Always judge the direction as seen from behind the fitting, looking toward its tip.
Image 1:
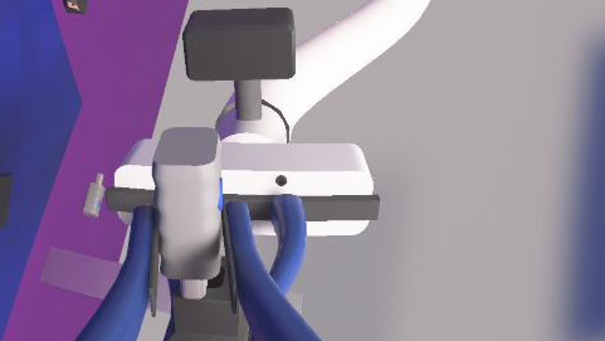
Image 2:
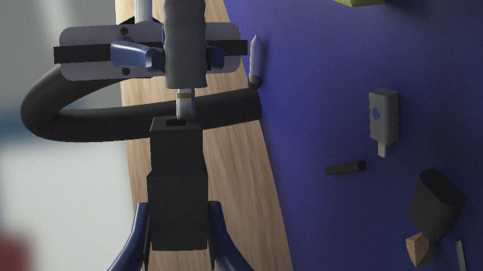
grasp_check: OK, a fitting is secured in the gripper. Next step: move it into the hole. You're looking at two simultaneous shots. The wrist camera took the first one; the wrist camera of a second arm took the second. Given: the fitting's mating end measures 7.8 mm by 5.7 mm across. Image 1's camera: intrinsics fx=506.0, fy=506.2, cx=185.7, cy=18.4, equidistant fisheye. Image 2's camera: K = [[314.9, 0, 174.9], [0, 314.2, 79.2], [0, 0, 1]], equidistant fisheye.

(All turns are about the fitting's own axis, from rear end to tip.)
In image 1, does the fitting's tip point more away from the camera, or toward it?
Away
